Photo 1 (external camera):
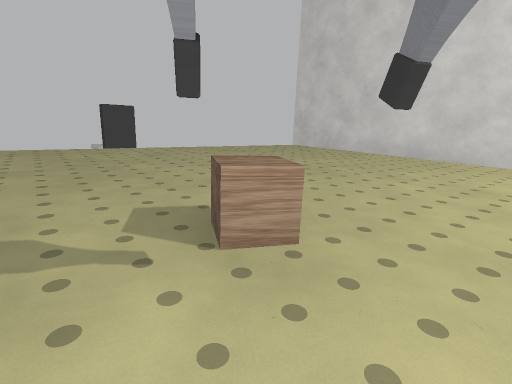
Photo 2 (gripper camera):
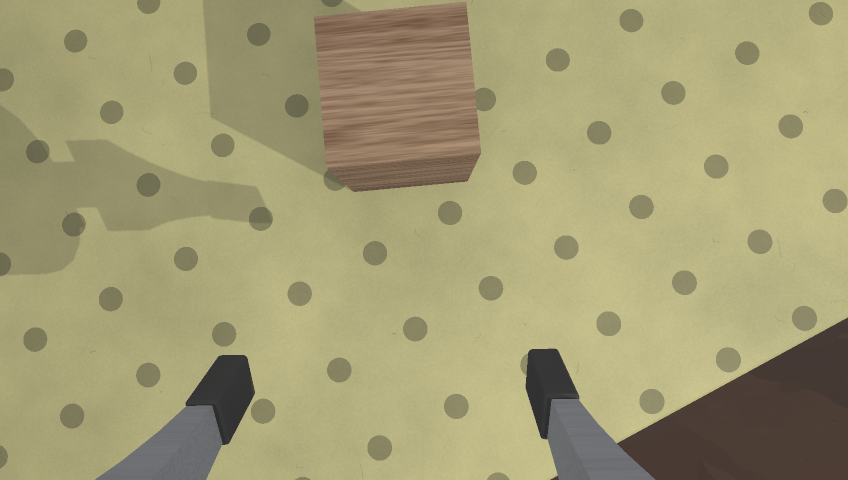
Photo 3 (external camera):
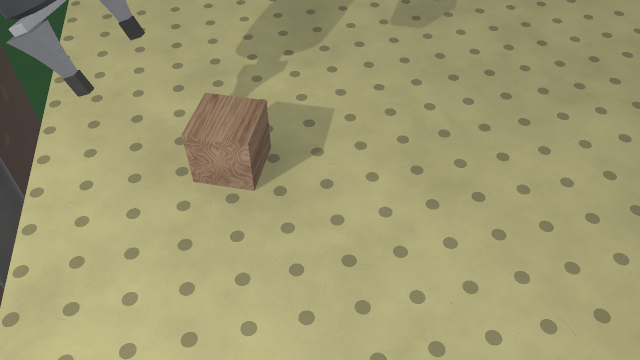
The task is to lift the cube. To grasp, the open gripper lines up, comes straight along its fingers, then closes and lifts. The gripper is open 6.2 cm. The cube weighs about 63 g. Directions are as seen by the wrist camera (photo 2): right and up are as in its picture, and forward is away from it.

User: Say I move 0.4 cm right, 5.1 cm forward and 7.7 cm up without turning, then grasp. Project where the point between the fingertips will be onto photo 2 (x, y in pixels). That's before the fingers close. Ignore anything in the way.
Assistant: (411, 104)

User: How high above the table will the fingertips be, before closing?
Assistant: 3.0 cm

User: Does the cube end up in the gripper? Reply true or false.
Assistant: true
